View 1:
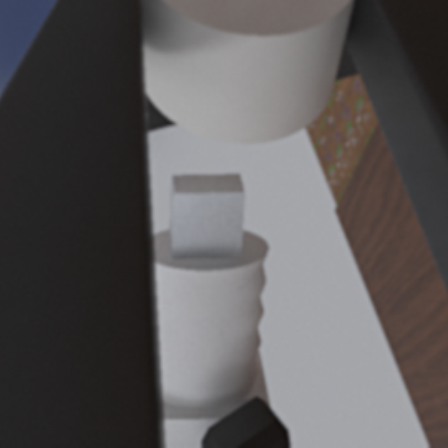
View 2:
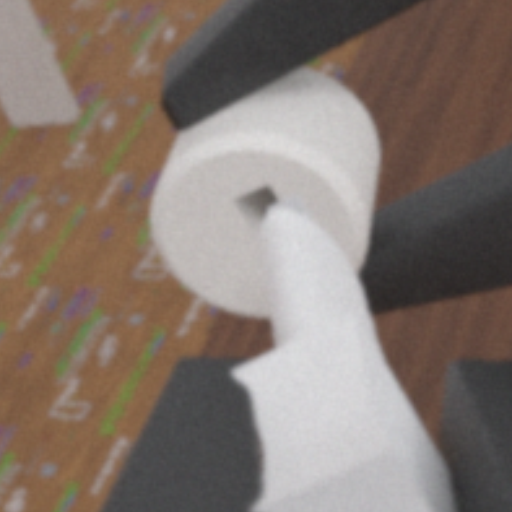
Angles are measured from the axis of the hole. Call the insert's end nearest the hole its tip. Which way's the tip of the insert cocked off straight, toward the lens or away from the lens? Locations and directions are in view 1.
Away

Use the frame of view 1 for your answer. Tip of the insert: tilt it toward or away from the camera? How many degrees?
Toward, 14°

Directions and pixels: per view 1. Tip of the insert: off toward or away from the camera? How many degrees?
Away, 14°

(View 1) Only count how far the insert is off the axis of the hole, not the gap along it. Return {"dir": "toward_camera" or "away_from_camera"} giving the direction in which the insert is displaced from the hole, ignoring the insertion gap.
{"dir": "toward_camera"}

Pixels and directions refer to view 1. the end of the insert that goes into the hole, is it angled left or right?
left

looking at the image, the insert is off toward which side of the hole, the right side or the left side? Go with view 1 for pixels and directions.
the left side

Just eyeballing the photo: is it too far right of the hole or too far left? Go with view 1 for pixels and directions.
It's too far left.

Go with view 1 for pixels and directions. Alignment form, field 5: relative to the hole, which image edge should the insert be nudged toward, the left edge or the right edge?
Right edge
